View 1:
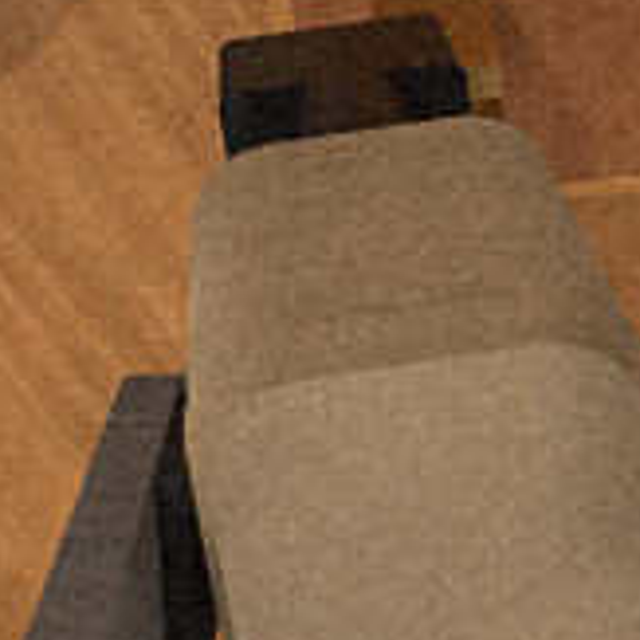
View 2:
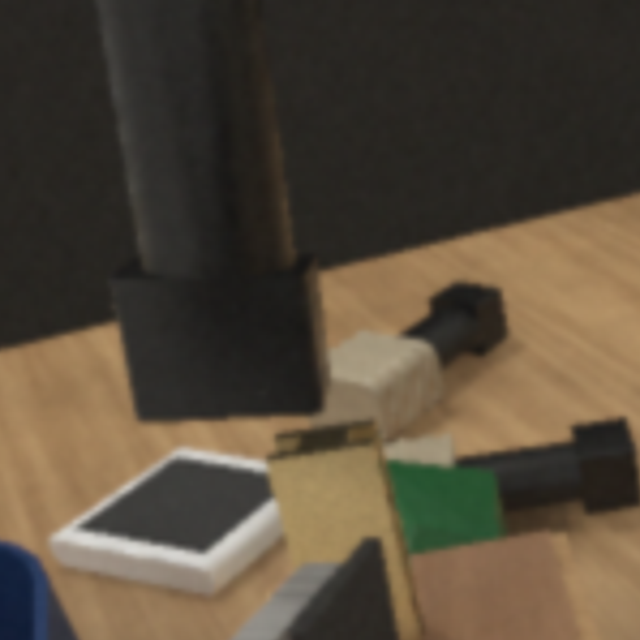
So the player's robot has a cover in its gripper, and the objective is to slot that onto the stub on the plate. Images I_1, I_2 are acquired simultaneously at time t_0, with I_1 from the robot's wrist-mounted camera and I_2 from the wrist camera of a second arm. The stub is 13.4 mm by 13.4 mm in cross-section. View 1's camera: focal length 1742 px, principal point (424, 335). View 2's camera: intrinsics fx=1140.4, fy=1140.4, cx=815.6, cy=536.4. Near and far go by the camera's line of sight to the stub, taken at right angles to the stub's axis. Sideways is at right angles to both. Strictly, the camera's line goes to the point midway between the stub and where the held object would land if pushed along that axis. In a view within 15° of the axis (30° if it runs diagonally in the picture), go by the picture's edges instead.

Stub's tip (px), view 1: (440, 132)
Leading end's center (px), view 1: (343, 132)
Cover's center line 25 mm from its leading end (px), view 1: (364, 225)
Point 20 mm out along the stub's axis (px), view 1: (441, 204)
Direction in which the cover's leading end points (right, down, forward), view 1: [-0.11, -0.42, 0.90]
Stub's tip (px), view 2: (323, 439)
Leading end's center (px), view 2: (241, 398)
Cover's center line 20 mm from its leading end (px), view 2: (218, 246)
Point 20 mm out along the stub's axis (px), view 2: (286, 291)
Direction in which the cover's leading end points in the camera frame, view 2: [-0.04, 0.93, 0.36]
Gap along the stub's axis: 6.3 mm
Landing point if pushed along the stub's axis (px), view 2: (253, 443)
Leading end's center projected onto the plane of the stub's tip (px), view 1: (346, 112)
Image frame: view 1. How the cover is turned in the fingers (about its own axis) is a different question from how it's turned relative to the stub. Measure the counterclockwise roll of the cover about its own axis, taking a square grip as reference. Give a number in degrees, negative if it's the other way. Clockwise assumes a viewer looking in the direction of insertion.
7
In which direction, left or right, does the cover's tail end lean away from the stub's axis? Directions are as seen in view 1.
Right
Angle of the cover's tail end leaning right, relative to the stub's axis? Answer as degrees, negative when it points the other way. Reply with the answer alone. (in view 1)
6
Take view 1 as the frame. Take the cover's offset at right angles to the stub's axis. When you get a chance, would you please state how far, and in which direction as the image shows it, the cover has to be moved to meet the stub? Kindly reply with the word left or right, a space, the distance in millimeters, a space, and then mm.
right 9.5 mm
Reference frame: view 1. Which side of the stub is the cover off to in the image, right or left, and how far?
Left, 9.5 mm
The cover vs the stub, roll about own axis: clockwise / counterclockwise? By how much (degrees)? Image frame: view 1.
1 degree counterclockwise
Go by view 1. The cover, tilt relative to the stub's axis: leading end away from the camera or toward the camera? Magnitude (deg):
1 degree away
